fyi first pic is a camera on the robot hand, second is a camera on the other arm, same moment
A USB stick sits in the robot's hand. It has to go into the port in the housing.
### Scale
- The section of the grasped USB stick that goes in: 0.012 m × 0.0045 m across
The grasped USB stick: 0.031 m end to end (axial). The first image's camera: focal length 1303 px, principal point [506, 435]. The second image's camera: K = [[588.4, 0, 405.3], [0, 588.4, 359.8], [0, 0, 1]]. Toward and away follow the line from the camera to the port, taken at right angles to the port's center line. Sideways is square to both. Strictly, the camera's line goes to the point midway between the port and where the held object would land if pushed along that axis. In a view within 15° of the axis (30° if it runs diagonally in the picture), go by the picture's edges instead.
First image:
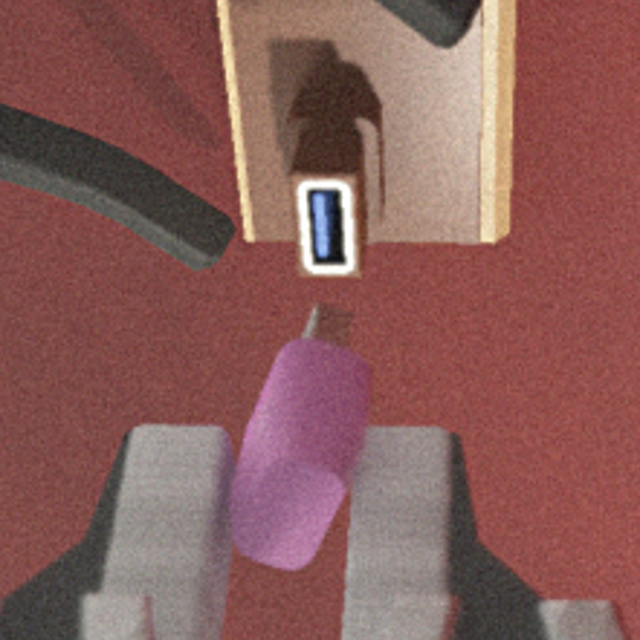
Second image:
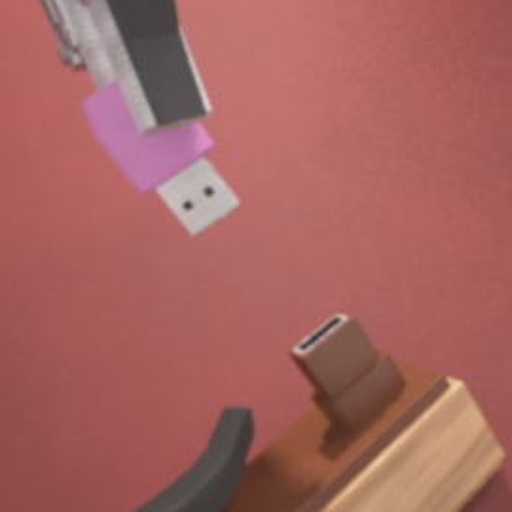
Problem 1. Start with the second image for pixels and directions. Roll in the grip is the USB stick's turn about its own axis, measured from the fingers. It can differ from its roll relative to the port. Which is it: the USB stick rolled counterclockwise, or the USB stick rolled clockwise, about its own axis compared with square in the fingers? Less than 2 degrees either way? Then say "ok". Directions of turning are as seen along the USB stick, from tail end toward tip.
clockwise
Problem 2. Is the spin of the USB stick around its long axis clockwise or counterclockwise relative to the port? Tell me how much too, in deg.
clockwise, 23.5 degrees
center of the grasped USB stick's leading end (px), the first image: [318, 346]
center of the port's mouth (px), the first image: [326, 228]
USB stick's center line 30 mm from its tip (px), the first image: [289, 510]
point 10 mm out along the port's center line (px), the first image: [320, 265]
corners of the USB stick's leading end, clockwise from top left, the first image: [317, 299], [354, 312], [319, 390], [283, 378]
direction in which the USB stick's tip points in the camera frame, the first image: [-0.02, -0.60, 0.80]
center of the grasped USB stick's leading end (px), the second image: [216, 219]
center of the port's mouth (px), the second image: [320, 333]
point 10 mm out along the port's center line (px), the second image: [297, 300]
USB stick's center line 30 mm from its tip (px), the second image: [116, 88]
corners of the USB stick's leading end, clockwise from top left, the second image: [195, 232], [240, 202], [239, 206], [192, 237]
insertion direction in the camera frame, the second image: [0.48, 0.76, 0.44]
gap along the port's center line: 34.3 mm
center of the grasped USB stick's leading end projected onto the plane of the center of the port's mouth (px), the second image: [304, 342]
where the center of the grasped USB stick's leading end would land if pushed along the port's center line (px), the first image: [341, 203]
